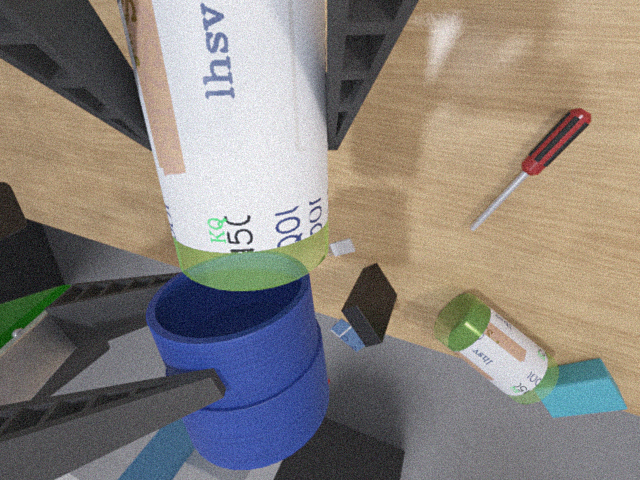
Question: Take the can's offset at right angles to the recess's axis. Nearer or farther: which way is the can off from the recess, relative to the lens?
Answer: Nearer

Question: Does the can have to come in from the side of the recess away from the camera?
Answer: No

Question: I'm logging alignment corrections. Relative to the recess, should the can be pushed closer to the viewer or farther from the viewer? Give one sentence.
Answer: It should be pushed farther from the viewer.

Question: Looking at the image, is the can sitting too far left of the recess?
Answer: No

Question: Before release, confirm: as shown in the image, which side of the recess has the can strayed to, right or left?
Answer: Right

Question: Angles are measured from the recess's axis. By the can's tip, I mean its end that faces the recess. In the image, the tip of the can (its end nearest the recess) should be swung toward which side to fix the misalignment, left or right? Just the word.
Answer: right

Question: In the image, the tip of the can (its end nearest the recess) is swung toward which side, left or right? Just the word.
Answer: left
